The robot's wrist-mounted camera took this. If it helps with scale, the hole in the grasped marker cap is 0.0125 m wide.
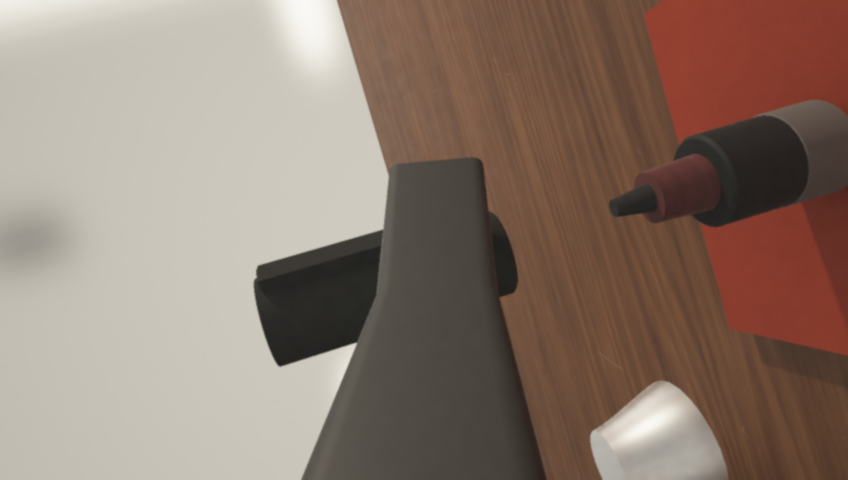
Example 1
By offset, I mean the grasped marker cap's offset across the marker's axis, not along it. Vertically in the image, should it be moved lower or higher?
Higher

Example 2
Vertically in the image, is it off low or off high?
Low

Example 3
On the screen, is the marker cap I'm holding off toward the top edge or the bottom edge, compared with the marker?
bottom
